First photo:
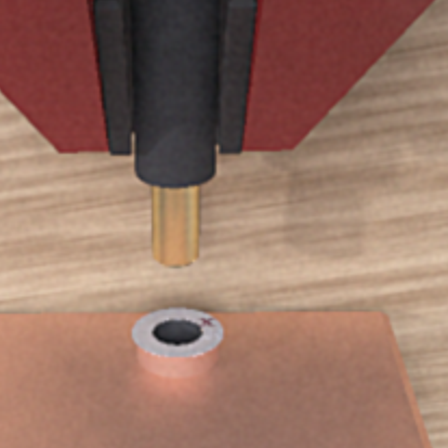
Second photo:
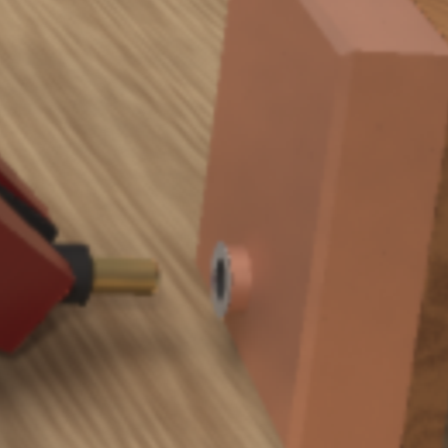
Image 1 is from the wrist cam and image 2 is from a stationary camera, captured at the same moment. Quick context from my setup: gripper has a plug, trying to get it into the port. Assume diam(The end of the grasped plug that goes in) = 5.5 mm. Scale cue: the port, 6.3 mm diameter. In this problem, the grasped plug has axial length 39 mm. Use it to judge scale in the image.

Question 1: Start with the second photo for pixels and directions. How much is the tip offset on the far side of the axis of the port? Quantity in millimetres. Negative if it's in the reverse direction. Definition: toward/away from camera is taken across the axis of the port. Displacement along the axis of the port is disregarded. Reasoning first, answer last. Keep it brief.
The second photo: tip at [156, 277], port at [220, 279]
The first photo: tip at [175, 260], port at [177, 332]
Let g be the gap along the axis, d the offset away from the second photo's camera, and s the offset downward in the second photo
s ≈ 0.0 mm
In the second photo it looks 9.5 mm out along the axis: 0.97 g + 0.26 d = 9.5
In the first photo it looks -0.2 mm across the axis (right is positive): 0.9 d - 0.44 s = -0.2
Solving: g = 9.9 mm, d = -0.2 mm
=> -0.2
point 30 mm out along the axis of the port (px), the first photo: [177, 89]
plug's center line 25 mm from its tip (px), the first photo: [175, 42]
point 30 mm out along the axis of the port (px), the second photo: [25, 272]
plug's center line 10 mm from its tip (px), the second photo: [91, 275]
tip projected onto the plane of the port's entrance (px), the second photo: [221, 279]
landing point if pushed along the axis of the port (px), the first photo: [175, 332]
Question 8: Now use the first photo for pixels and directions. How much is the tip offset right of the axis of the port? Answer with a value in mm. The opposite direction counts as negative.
-0.2
